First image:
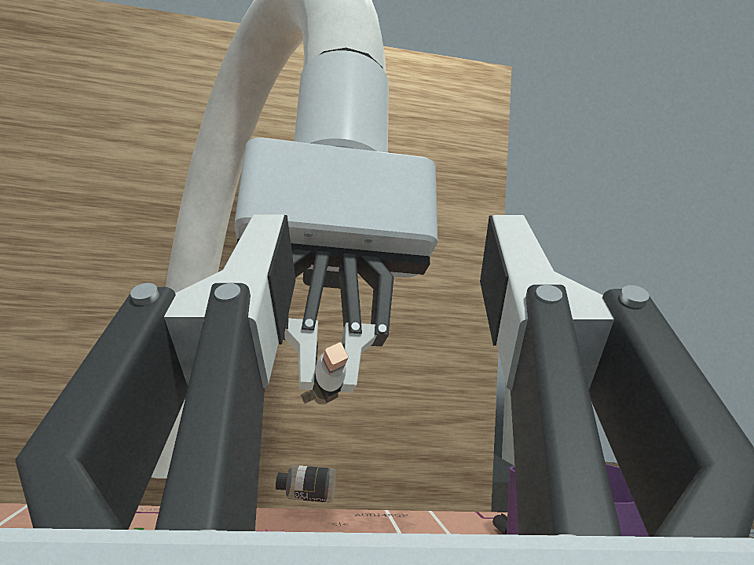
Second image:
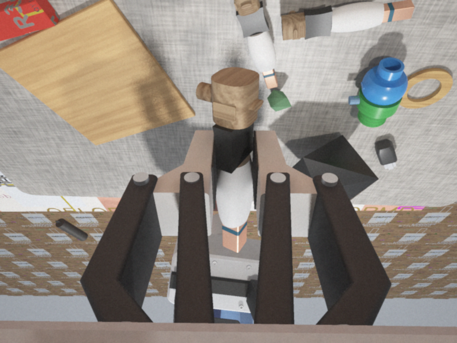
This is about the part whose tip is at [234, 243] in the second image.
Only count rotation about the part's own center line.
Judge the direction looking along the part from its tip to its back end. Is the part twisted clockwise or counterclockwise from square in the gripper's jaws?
Counterclockwise

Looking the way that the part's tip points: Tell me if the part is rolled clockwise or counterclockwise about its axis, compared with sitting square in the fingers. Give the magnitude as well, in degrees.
Clockwise, 29°

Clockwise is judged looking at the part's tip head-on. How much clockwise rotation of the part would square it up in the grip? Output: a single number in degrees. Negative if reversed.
+29

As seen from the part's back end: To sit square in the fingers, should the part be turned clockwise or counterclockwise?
Counterclockwise
